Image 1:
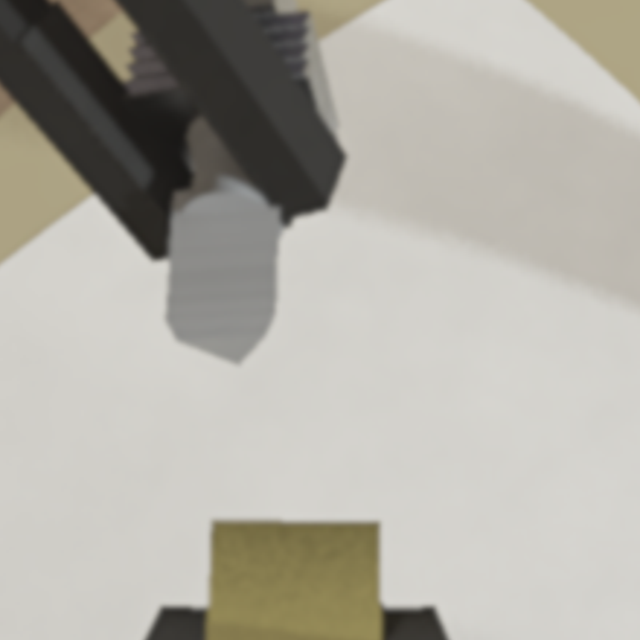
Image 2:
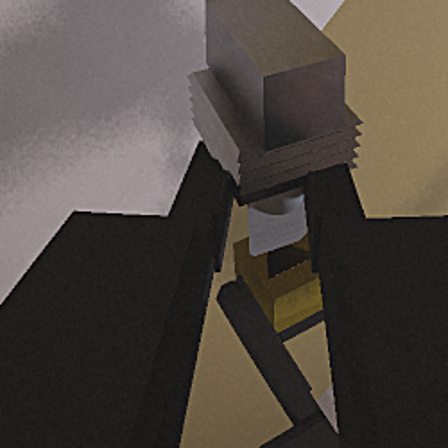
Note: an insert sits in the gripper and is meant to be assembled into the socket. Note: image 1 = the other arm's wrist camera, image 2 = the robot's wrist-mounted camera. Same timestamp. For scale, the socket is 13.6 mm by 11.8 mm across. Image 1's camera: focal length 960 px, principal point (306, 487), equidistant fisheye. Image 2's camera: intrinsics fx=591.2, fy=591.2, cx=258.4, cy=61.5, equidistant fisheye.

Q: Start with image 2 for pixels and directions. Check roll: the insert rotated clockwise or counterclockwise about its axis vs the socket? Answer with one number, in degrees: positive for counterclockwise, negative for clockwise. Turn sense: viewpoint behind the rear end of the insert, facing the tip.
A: -7
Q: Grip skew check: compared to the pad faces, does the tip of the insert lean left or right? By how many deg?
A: 0 deg
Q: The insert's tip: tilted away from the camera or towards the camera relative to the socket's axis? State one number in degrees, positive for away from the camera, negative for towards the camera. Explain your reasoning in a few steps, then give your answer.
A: If it were straight, the insert would be seen about 39° from end-on
It's seen about 39° from end-on
Its rear end leans 39 - 39 = 0°
Answer: 0
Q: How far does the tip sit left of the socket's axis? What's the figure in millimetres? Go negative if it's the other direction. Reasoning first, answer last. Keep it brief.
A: Tip at (271, 238), socket at (284, 255)
Gap along the axis ≈ 19.9 mm
Pushed straight in, it lands at (271, 290)
Its miss has a component of 12.4 px left
Scale that way ≈ 4.18 px/mm
Offset = 12.4 / 4.18 = 3.0 mm
Answer: 3.0
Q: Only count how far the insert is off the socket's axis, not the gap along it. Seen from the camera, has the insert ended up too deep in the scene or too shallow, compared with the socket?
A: Too shallow
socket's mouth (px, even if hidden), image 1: (299, 535)
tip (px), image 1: (226, 348)
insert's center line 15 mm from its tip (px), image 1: (232, 229)
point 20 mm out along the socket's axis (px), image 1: (302, 368)
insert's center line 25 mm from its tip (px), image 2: (270, 151)
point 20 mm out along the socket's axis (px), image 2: (285, 201)
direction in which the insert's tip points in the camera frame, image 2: [0.02, 0.83, 0.55]
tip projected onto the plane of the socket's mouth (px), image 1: (220, 523)
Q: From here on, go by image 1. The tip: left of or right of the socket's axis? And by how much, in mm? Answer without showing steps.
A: 8.8 mm left
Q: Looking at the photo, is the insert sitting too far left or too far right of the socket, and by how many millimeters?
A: Too far left, 8.8 mm
